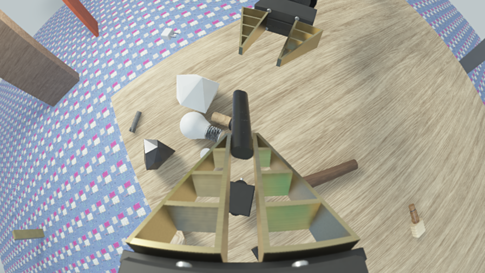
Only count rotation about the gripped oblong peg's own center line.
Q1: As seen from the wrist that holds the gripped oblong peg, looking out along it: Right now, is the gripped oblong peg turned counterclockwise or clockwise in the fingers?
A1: clockwise
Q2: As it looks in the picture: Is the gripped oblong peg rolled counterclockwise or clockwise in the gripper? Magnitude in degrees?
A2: clockwise, 19.8°
